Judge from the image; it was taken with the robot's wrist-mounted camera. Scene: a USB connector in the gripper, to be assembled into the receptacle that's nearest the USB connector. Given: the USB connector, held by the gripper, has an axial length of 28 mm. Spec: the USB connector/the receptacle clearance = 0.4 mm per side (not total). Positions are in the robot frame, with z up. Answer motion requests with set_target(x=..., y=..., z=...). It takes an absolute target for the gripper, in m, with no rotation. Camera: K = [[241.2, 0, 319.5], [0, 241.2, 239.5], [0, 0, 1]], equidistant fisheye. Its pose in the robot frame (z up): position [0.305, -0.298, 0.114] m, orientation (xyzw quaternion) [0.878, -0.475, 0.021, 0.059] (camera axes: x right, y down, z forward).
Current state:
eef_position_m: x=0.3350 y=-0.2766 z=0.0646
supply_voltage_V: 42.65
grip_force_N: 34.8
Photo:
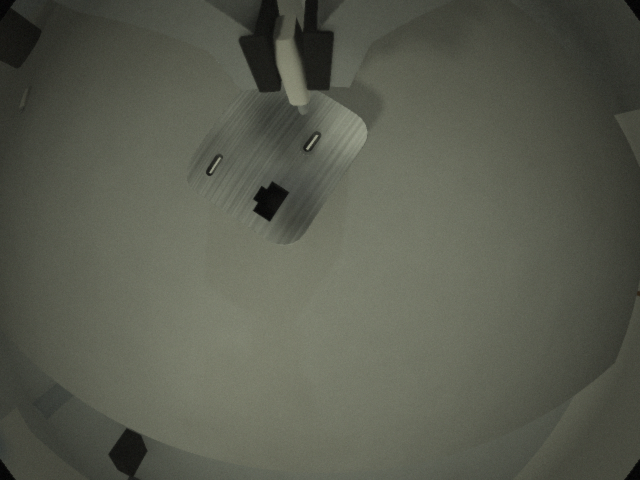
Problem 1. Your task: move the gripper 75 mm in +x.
set_target(x=0.4100, y=-0.2766, z=0.0646)

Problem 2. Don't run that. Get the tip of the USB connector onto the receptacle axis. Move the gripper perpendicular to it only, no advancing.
set_target(x=0.3327, y=-0.2824, z=0.0646)
